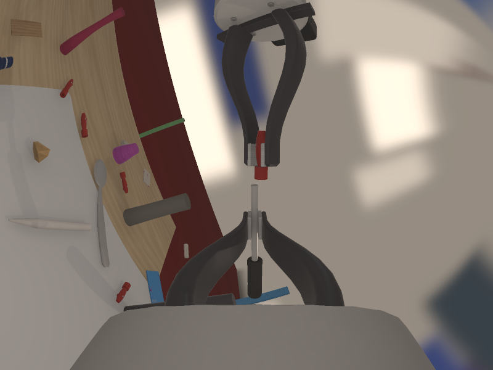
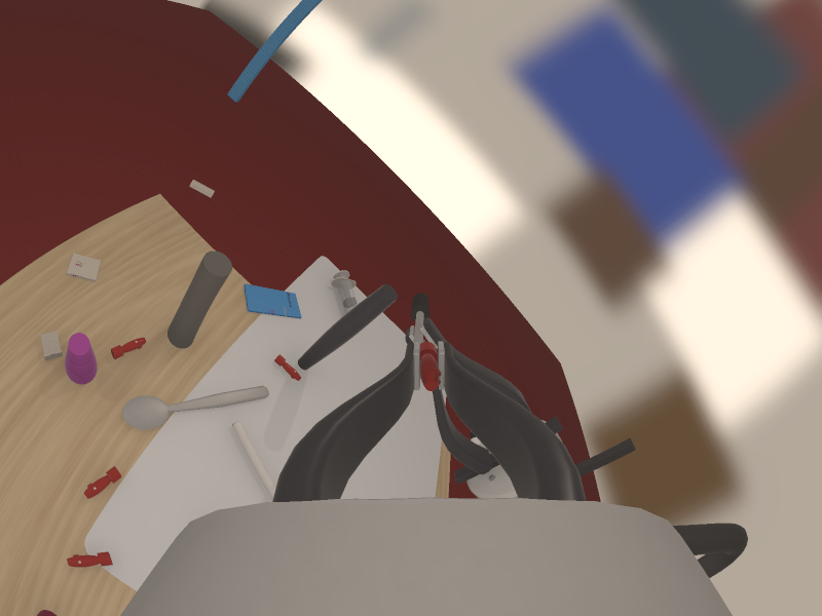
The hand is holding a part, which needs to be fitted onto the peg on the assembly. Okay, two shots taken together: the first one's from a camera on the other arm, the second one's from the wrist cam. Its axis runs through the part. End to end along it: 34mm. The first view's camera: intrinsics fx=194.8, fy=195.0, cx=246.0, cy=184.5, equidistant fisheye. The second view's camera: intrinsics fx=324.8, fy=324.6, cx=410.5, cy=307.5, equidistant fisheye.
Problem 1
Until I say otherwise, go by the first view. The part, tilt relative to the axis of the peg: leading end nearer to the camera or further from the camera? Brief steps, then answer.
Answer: If it were straight, the part would be seen about 81° from end-on
It's seen about 78° from end-on
Its tail end leans 81 - 78 = 3° nearer to the camera, so its leading end points further from the camera
=> Further
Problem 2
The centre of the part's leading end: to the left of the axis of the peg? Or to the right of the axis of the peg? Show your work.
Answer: Leading end at (260, 178), peg at (254, 185)
Gap along the axis ≈ 4.7 mm
Pushed straight on, it lands at (260, 185)
Its miss has a component of 6.4 px to the right
Scale that way ≈ 1.39 px/mm
Offset = 6.4 / 1.39 = 4.6 mm
=> Right
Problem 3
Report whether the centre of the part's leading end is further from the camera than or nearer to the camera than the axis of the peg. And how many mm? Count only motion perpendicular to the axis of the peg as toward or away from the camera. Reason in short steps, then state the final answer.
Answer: The first view: leading end at (260, 178), peg at (254, 185)
The second view: leading end at (426, 350), peg at (417, 349)
Let g be the gap along the axis, d the offset away from the first view's camera, and s the offset to the right in the first view
s ≈ 4.6 mm
In the first view it looks 4.4 mm out along the axis: 0.98 g + 0.19 d = 4.4
In the second view it looks 0.0 mm out along the axis: 0.39 g - 0.74 d - 0.55 s = 0.0
Solving: g = 4.7 mm, d = -1.0 mm
=> 1.0 mm nearer
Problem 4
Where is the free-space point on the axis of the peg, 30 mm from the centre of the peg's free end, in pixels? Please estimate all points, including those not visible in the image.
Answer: (254, 143)
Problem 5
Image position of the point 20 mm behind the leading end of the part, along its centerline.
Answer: (261, 150)
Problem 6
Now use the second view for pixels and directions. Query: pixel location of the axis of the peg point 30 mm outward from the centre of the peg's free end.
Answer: (416, 377)
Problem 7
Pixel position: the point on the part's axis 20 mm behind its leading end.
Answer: (429, 369)
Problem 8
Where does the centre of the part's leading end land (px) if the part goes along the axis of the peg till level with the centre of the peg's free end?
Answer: (426, 346)
